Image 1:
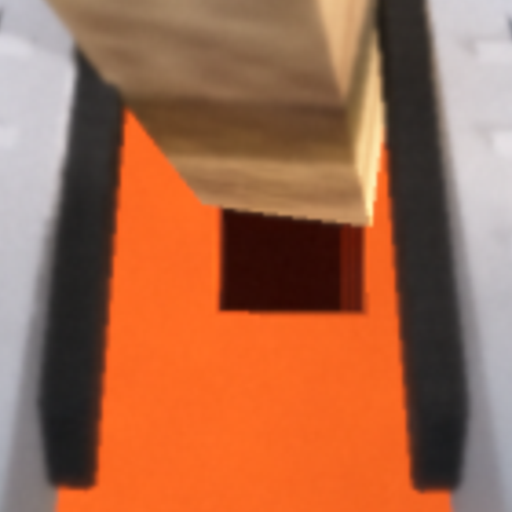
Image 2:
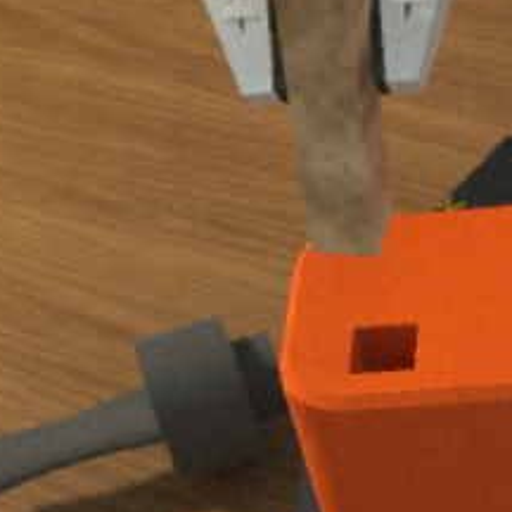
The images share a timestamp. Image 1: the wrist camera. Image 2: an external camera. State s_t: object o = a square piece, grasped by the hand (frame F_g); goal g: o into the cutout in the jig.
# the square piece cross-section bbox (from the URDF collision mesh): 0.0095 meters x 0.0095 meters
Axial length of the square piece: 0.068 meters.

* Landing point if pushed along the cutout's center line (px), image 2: (382, 362)
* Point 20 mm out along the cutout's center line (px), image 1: (296, 201)
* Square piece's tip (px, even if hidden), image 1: (298, 136)
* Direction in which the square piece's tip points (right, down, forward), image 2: [0.02, 0.67, 0.74]
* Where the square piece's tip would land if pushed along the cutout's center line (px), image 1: (290, 197)
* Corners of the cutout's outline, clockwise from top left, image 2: (354, 327), (418, 323), (414, 368), (349, 373)
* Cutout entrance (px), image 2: (384, 347)
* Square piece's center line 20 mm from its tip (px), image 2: (337, 116)
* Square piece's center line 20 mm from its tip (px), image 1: (270, 61)
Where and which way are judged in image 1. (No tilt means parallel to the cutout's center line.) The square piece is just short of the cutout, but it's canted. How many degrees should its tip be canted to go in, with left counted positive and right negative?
+5.0°
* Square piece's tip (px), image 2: (352, 235)
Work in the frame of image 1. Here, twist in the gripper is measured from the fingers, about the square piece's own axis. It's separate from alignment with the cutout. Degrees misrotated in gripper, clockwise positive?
+7.7°
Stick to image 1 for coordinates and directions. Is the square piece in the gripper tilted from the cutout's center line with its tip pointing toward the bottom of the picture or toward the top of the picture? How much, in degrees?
0.1° down
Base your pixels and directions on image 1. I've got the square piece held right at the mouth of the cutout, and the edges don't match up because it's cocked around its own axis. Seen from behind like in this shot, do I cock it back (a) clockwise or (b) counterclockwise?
b
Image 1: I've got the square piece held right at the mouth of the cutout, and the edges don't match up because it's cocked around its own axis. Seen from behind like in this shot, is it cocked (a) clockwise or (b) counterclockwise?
a
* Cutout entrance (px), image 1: (289, 241)
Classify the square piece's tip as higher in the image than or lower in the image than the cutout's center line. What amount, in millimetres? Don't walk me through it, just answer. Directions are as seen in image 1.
3.1 mm higher
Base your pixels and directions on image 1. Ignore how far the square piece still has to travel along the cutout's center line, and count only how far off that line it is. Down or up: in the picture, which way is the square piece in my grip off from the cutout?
up
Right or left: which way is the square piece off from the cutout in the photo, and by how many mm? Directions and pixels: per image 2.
Left, 0.7 mm
